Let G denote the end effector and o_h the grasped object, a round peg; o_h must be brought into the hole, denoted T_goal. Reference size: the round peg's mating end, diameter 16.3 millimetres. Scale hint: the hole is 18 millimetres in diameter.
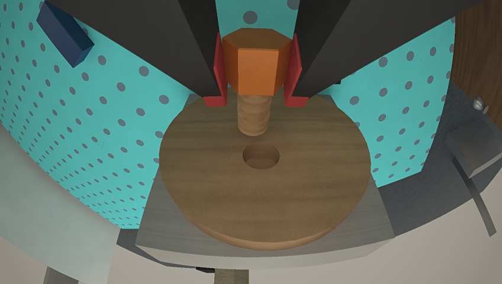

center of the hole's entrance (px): (261, 155)
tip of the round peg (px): (253, 124)
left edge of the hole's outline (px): (242, 154)
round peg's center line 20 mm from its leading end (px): (254, 95)
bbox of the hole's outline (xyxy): [242, 142, 279, 169]
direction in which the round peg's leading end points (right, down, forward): [-0.03, 0.63, 0.78]
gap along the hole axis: 3.8 mm
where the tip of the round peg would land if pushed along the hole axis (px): (253, 129)
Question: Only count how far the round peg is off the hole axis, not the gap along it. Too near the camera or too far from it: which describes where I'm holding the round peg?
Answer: Too far from it.
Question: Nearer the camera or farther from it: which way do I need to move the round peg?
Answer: Nearer the camera.
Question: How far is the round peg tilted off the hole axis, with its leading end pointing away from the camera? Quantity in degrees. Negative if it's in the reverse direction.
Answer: 7
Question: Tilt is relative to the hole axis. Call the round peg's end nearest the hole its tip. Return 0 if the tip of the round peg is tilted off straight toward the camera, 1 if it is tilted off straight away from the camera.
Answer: 1
